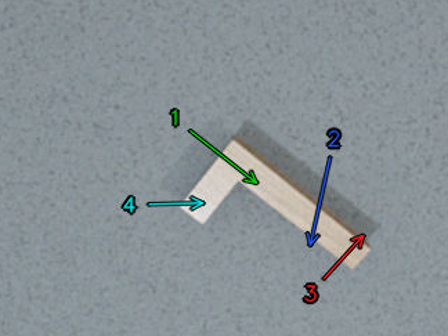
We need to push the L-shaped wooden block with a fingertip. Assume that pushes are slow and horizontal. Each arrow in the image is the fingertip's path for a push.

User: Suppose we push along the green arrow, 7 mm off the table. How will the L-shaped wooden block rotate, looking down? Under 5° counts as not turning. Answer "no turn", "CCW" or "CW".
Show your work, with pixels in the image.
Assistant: The push goes from (189, 130) to (256, 182).
In the image, it goes mostly right.
The center of mass is at (274, 199).
The push's line passes through the center of mass.
Pushing right, through the center of mass, slides it with almost no turn.
Answer: no turn
